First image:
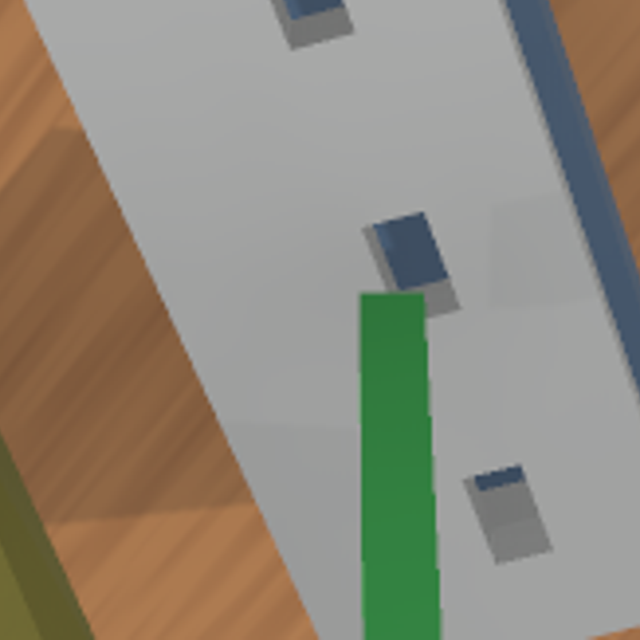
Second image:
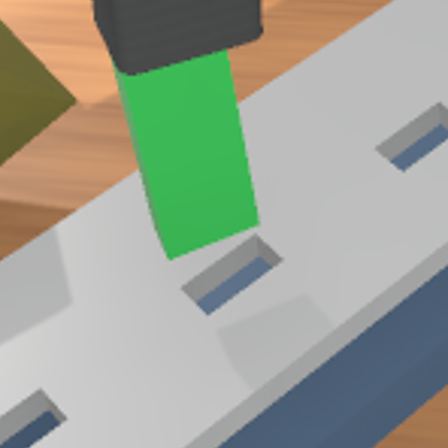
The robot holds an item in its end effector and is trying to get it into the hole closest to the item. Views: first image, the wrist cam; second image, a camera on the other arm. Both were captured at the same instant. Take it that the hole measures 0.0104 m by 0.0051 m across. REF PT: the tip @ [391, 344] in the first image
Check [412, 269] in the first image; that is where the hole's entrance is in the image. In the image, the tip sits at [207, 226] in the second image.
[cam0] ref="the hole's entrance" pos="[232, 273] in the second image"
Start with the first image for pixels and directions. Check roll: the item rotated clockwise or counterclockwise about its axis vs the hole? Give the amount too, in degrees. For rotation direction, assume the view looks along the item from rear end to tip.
Clockwise, 17.3°
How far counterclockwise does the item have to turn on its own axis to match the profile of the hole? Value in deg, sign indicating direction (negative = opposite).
17.3
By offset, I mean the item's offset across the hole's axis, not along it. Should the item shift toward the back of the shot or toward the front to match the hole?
Toward the front
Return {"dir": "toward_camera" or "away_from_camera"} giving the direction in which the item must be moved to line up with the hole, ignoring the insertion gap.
{"dir": "toward_camera"}
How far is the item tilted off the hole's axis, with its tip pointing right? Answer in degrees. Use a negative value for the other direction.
0.0
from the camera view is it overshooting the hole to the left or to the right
to the left
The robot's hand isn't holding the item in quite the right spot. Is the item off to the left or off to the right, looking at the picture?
It's off to the left.
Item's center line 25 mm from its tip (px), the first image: [400, 619]
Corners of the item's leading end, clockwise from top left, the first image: [359, 292], [424, 291], [423, 394], [359, 396]
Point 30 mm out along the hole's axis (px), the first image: [425, 581]
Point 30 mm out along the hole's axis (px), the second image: [191, 82]
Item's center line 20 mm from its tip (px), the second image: [178, 96]
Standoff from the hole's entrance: 6.9 mm
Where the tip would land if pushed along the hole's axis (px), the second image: [216, 266]
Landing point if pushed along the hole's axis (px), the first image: [389, 281]
